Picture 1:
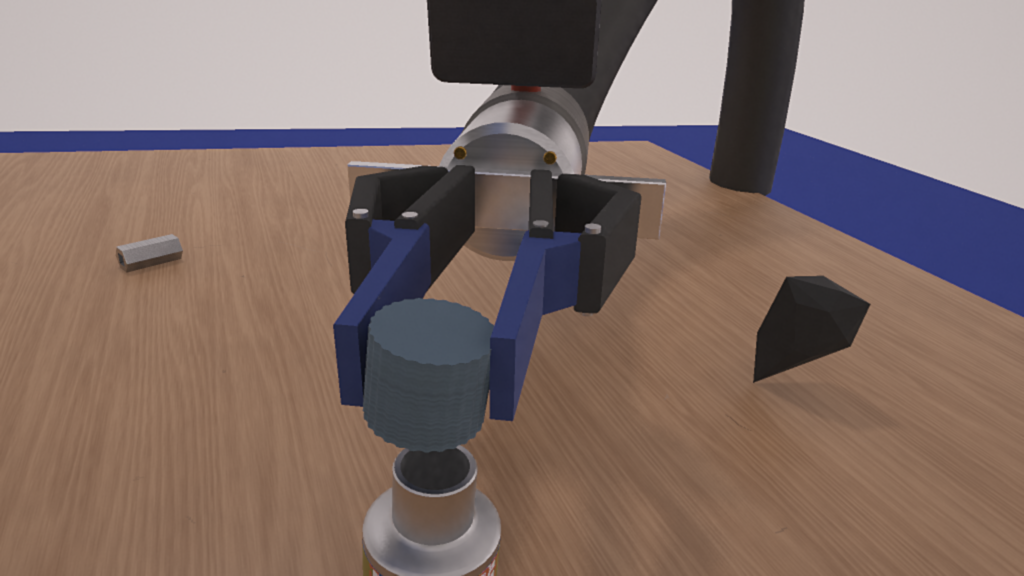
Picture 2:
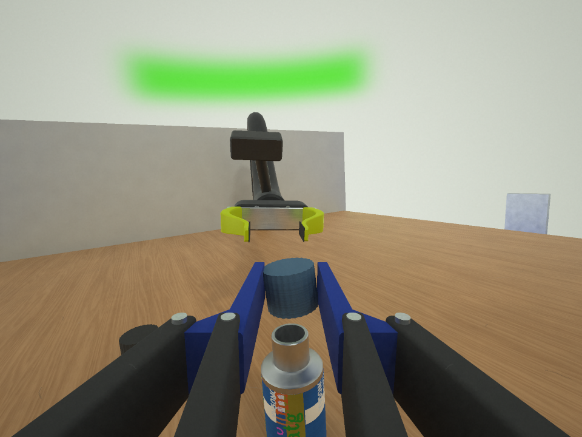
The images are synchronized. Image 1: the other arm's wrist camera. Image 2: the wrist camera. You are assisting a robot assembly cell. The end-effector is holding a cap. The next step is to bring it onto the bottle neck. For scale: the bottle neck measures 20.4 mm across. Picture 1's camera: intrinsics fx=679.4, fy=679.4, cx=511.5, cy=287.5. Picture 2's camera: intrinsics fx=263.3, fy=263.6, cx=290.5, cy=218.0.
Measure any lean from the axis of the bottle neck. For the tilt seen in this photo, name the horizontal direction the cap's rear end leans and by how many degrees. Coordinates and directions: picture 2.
Left, 4°
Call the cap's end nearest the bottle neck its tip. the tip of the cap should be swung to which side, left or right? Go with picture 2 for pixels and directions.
left
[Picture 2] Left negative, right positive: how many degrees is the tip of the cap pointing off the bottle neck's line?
4°
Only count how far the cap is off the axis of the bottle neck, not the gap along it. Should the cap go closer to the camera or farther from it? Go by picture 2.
Closer
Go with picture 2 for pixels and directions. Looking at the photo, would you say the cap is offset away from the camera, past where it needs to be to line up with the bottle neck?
Yes
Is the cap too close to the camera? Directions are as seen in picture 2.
No.
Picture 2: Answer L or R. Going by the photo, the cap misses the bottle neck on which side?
R
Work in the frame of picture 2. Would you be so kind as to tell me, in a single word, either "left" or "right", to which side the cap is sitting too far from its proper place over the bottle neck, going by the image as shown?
right
